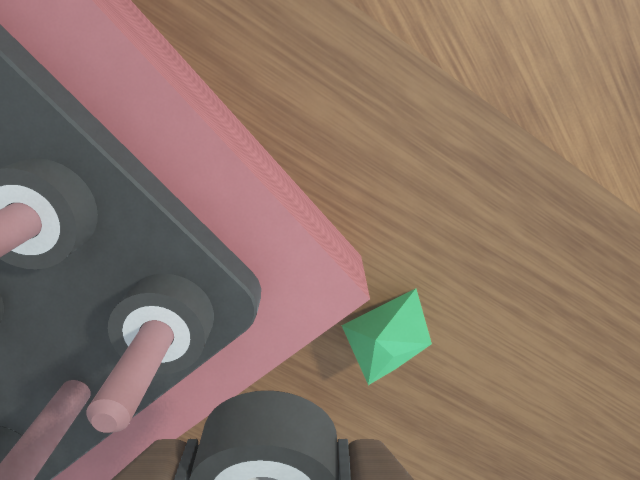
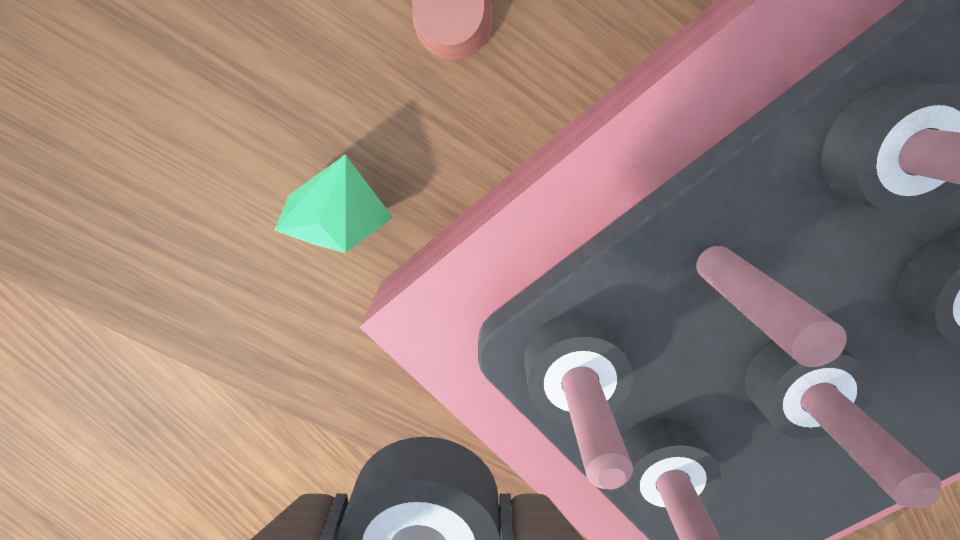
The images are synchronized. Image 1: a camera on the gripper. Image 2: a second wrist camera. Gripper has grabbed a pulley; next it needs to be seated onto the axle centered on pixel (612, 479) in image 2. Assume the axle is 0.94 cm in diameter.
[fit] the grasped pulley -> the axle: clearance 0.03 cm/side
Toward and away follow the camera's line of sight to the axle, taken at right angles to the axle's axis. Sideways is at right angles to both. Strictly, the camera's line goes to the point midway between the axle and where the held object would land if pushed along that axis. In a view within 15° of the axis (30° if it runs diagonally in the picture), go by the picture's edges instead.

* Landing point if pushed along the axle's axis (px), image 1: (272, 421)
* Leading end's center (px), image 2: (426, 496)
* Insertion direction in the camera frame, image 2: [0.00, -0.38, 0.93]
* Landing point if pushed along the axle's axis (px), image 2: (428, 481)
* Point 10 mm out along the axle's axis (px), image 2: (626, 522)
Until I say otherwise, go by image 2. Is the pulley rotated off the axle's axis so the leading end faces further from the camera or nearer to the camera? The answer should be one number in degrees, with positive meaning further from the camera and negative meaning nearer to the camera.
+6
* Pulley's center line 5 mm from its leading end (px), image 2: (423, 516)
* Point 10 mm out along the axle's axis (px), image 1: (80, 463)
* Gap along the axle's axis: 3.6 mm
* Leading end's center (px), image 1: (270, 434)
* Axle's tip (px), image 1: (104, 423)
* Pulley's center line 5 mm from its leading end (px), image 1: (268, 456)
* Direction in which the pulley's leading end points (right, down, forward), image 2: [0.00, -0.27, 0.96]
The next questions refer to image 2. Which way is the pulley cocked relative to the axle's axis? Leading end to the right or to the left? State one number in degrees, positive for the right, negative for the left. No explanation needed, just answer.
-1
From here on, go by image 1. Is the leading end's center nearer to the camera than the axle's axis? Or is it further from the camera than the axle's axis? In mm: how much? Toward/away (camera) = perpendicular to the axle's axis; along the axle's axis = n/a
13.8 mm nearer
